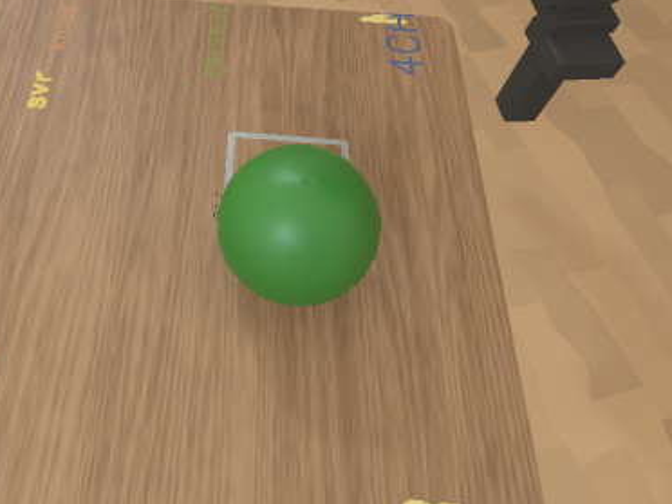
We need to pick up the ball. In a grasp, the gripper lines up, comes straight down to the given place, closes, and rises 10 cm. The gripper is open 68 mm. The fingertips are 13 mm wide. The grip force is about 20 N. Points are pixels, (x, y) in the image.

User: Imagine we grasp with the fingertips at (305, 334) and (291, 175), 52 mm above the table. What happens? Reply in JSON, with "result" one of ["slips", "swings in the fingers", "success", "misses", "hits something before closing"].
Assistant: {"result": "hits something before closing"}
